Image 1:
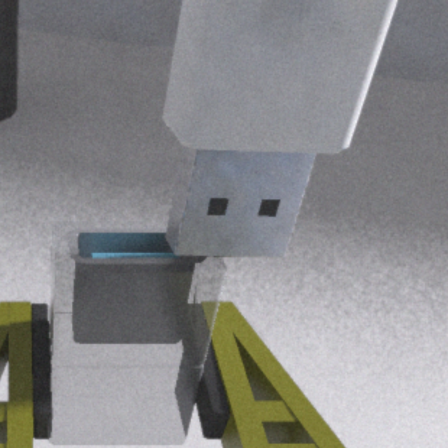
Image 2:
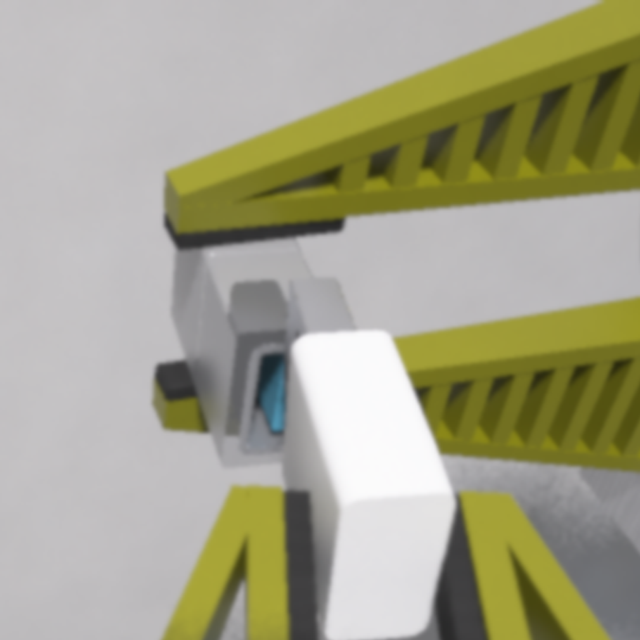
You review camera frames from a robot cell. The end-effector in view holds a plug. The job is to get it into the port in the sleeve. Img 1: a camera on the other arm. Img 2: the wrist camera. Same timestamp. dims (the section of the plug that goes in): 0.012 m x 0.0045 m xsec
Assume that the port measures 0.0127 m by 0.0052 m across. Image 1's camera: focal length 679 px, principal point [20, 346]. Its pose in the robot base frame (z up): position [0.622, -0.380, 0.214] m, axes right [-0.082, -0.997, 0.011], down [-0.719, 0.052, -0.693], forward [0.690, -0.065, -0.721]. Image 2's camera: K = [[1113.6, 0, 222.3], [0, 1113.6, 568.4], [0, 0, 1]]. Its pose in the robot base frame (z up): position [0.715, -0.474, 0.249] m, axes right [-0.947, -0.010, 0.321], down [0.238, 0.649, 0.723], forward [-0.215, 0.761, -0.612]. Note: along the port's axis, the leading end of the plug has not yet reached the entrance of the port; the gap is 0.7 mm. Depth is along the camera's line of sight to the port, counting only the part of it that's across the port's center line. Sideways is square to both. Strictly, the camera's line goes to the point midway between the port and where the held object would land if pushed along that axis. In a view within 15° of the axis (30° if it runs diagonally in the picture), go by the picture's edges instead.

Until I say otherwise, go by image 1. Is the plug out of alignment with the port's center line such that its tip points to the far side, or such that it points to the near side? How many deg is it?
near side, 6.6°

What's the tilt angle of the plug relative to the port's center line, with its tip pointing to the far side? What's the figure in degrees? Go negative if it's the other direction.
-6.6

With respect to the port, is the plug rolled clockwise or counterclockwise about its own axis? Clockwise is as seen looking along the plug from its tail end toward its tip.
counterclockwise

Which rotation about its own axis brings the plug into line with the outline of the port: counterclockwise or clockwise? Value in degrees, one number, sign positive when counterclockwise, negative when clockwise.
-3.6

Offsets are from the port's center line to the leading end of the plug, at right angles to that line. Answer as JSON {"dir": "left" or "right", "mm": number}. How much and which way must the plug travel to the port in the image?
{"dir": "left", "mm": 9.3}

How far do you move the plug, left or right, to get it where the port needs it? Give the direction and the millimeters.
9.3 mm left

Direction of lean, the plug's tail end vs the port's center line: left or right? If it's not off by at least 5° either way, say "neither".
neither

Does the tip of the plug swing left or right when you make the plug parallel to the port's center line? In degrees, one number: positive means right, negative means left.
+1.4
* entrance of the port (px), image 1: [135, 245]
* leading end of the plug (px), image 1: [223, 248]
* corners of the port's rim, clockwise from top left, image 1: [76, 232], [189, 232], [198, 258], [79, 258]
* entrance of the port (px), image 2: [277, 400]
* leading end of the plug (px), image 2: [308, 331]
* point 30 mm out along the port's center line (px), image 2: [368, 626]
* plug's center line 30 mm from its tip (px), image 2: [379, 548]
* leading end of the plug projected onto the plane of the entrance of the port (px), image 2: [306, 326]
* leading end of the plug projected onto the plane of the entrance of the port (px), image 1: [222, 253]

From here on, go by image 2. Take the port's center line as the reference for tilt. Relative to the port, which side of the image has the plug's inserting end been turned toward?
Right

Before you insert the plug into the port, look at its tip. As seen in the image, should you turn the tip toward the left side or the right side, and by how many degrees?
The left side, 4.1 degrees
